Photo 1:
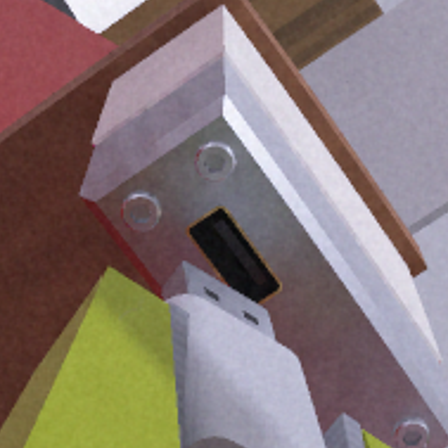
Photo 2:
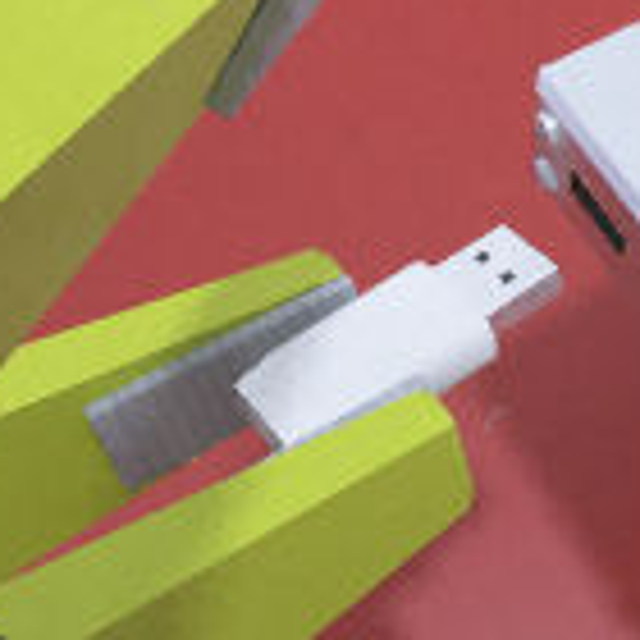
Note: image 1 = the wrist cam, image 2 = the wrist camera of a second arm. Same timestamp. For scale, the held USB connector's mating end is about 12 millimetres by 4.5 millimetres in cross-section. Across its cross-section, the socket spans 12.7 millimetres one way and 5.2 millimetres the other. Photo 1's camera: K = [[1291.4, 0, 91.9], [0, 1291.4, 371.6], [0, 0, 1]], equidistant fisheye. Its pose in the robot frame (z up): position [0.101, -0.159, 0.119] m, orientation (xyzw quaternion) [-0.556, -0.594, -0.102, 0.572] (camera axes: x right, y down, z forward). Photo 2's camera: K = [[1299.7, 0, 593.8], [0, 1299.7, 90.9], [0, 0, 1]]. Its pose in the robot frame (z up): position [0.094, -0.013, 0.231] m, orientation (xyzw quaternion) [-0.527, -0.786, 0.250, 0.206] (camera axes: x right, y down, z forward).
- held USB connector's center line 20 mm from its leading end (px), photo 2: (403, 341)

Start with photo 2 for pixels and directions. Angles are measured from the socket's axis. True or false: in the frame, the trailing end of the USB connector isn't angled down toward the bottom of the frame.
False

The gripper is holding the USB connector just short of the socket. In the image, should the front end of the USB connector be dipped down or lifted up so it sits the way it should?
down
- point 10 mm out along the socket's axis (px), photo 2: (531, 248)
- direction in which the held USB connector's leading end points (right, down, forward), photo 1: [-0.01, -0.48, 0.87]

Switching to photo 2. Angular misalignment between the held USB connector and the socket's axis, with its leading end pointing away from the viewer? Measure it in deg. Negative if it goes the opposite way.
5

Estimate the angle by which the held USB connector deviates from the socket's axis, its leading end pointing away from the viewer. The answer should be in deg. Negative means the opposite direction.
5
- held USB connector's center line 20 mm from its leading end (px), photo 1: (233, 385)
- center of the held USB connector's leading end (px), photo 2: (533, 257)
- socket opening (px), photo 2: (597, 213)
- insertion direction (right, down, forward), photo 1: [0.09, -0.43, 0.90]

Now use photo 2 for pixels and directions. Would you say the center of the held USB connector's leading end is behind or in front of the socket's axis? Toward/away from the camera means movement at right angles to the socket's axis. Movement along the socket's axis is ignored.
behind

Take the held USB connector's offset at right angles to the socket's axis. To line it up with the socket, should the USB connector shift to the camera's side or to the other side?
the camera's side
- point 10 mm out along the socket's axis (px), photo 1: (235, 289)

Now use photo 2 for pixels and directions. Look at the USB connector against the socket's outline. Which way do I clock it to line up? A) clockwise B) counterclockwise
A
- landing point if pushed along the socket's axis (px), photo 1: (215, 269)
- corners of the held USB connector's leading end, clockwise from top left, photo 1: (182, 258), (268, 309), (246, 339), (160, 289)
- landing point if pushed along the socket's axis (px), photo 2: (595, 223)
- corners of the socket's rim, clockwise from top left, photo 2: (571, 167), (626, 239), (623, 260), (569, 189)
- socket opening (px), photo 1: (234, 259)
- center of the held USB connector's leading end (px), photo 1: (215, 299)
